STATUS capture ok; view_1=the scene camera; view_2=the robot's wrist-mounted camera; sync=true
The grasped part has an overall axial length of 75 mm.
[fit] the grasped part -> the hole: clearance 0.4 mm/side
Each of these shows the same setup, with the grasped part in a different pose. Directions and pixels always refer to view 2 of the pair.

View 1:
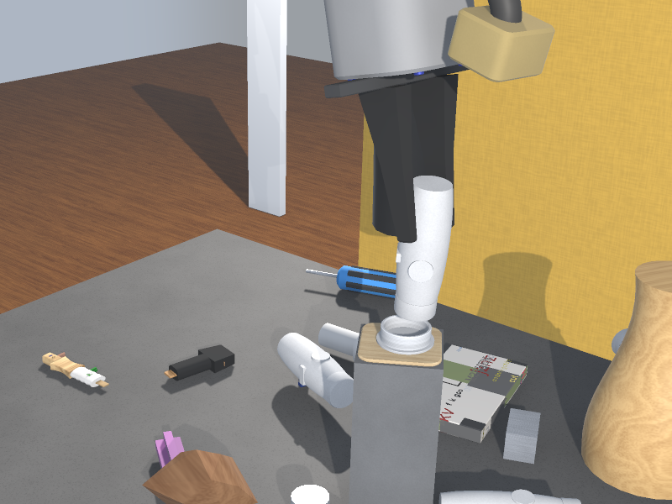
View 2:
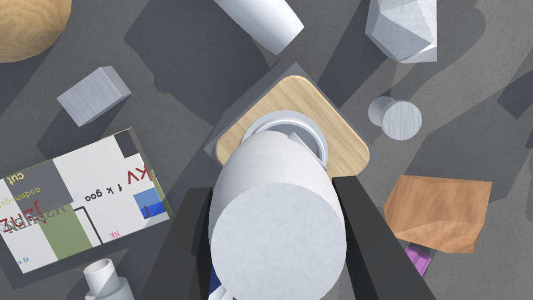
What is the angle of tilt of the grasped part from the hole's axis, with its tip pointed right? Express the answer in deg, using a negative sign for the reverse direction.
0
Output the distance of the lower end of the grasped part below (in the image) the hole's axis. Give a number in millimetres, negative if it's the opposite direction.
-0.1

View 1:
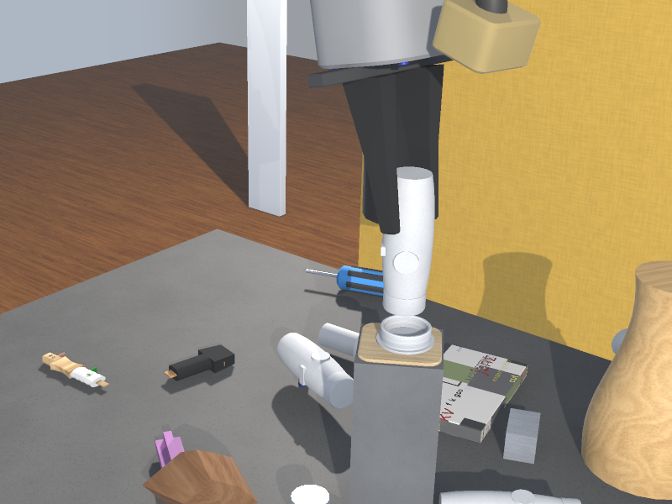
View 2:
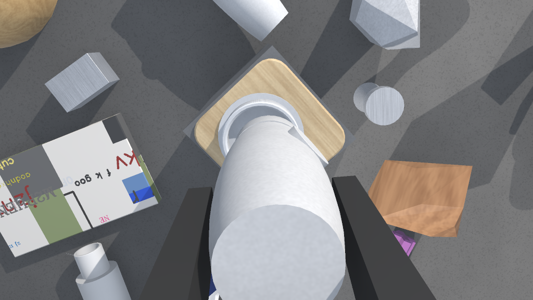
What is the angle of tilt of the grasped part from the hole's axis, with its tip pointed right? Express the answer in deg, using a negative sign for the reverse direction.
0
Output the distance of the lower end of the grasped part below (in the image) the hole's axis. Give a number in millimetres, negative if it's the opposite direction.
0.0

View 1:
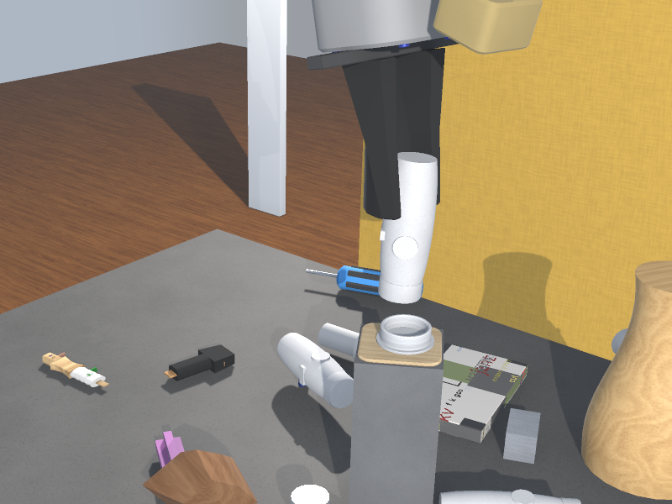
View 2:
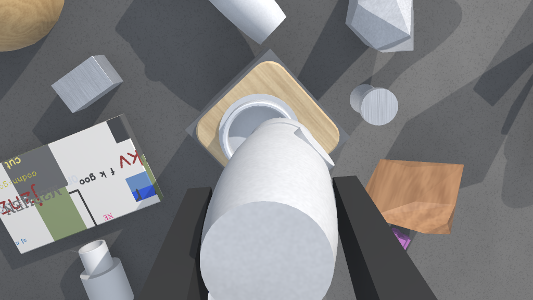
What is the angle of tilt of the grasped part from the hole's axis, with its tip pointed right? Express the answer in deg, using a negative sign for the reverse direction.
4
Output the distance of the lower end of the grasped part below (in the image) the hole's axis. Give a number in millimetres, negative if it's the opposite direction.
-0.4
